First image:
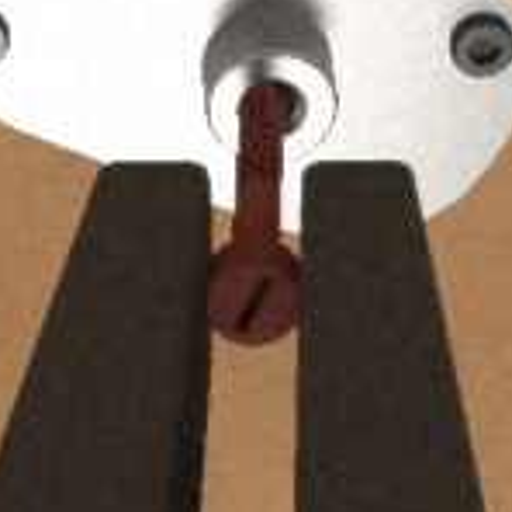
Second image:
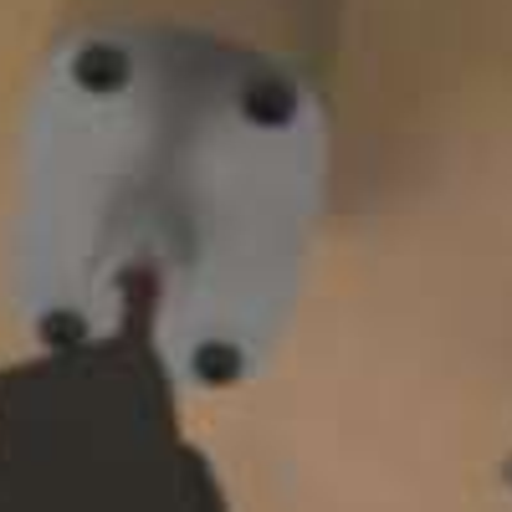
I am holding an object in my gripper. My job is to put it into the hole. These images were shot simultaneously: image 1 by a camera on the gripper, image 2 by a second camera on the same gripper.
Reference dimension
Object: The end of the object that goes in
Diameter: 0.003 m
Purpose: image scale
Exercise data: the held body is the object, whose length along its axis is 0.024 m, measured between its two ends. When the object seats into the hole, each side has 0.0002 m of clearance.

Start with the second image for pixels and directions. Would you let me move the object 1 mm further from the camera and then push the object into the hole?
Not yet. Swing the object's rear end 3° to the left and 8° further from the camera, pivoting on its tip. Then make that move, and guide it straight in.

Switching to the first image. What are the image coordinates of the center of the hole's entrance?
(272, 109)

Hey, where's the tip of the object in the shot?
(262, 104)

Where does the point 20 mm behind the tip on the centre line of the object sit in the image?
(254, 270)

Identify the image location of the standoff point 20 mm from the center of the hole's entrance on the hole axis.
(298, 306)

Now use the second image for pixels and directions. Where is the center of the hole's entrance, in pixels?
(136, 288)

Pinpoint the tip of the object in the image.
(141, 284)

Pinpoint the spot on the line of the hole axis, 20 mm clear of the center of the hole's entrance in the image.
(97, 489)

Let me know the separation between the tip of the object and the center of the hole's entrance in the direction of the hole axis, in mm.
0 mm

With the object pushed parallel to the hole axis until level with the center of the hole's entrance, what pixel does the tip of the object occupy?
(141, 281)

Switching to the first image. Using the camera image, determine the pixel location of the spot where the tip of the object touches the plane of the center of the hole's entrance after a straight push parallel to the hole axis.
(261, 101)
